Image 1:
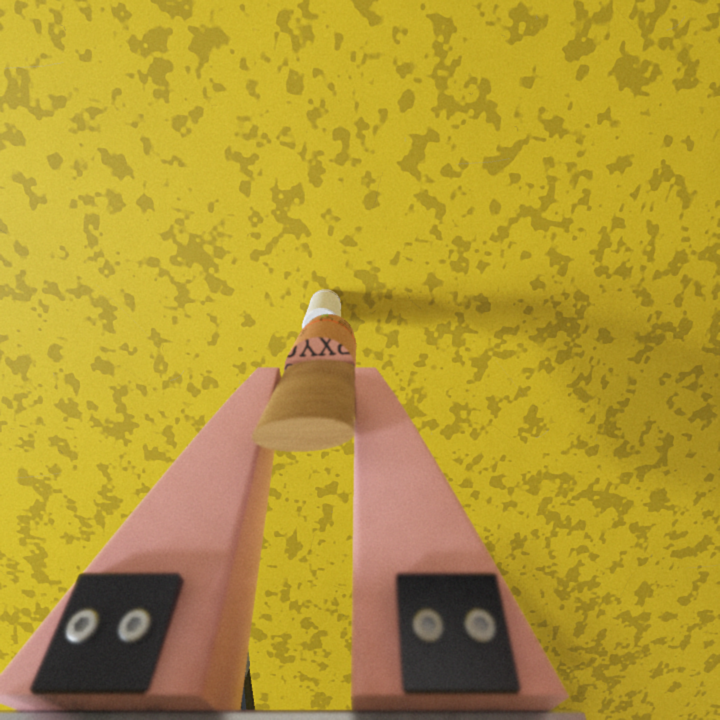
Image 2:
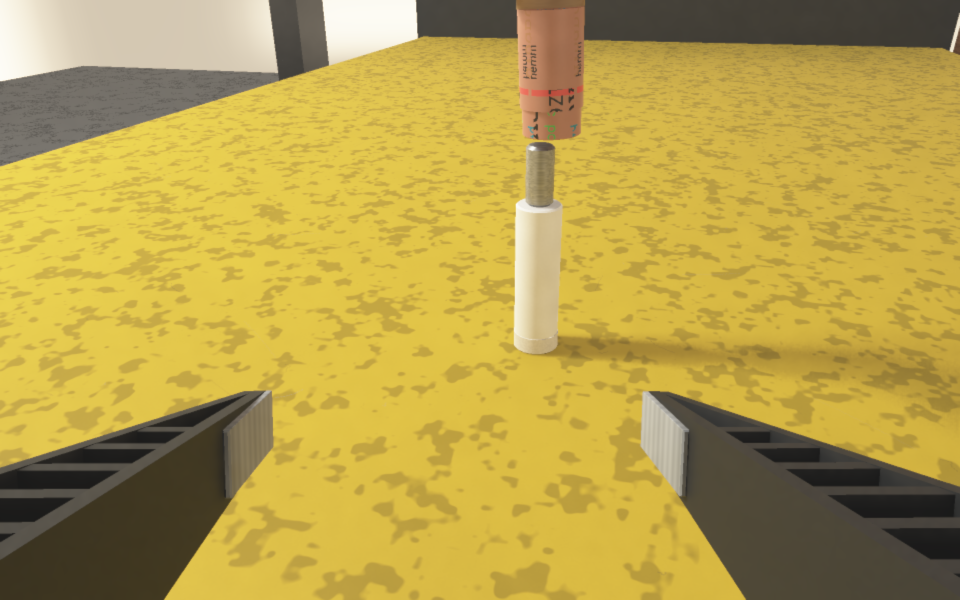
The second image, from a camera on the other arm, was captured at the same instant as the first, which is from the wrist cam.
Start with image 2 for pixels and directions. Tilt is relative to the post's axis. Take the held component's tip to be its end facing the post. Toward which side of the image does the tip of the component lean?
Right
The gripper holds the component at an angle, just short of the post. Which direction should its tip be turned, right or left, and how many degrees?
Left, 2 degrees
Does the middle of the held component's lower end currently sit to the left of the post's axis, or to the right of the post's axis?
Right
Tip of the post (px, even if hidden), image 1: [319, 339]
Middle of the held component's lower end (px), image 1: [328, 339]
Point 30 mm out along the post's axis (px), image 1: [315, 361]
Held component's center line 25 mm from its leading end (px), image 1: [323, 357]
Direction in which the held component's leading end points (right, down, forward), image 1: [0.00, -0.29, 0.96]
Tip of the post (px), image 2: [540, 144]
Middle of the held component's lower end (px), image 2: [551, 133]
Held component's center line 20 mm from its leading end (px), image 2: [551, 73]
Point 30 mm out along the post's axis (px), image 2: [543, 53]
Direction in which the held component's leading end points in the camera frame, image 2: [0.05, 0.90, 0.44]
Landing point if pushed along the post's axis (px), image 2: [551, 144]
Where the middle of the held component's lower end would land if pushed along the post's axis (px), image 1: [328, 337]
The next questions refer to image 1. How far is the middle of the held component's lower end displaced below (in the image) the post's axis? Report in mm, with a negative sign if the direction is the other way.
-0.8
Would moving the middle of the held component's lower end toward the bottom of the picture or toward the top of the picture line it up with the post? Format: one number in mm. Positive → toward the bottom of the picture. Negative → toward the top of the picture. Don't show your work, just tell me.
+0.8
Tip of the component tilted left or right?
Right
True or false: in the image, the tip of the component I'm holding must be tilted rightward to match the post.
False
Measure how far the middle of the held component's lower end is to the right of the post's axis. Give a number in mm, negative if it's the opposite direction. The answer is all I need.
+3.7
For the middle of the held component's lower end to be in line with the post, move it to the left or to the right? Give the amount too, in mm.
3.7 mm left
